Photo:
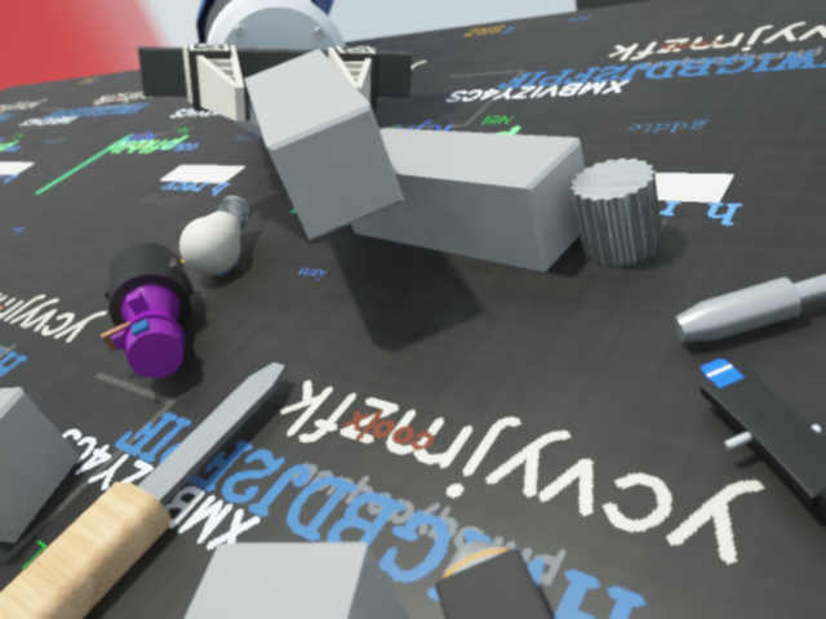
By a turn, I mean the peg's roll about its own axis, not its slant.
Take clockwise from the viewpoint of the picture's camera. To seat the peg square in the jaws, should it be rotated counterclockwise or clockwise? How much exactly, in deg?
Clockwise, 22 degrees
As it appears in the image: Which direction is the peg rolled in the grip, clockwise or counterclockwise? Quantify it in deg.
Counterclockwise, 22 degrees
